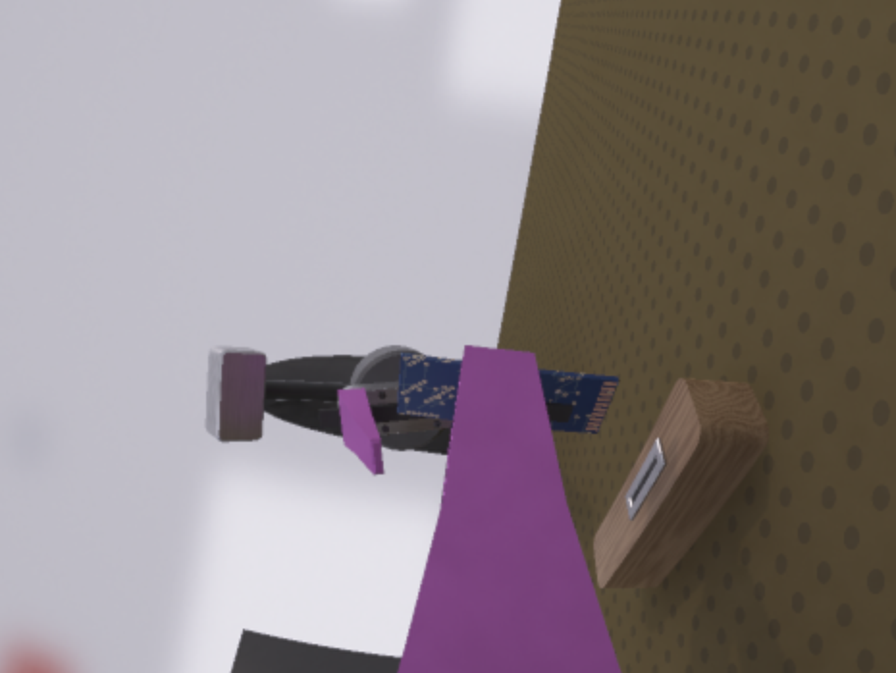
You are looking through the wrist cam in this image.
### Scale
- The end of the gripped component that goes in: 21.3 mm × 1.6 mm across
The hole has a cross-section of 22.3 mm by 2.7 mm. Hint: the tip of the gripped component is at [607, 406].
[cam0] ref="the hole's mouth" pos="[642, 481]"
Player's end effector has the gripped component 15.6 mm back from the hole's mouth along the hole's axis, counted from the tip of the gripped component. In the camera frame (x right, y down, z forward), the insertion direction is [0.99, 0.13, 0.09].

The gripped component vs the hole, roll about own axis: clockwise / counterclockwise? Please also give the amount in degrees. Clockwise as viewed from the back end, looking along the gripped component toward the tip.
0°
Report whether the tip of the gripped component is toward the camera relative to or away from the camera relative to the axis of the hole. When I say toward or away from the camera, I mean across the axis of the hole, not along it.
toward
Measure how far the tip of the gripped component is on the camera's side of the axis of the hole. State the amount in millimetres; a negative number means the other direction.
9.6
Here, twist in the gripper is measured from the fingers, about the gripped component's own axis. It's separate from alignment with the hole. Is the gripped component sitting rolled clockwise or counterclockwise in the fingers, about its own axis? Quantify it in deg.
0°
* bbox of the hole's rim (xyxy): [629, 454, 656, 505]
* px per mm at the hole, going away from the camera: 1.3
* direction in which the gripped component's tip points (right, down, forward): [0.99, 0.13, 0.09]
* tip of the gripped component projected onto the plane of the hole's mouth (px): [660, 410]
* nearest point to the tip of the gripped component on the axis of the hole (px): [591, 479]
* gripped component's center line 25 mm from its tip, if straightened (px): [517, 398]
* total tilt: 0°
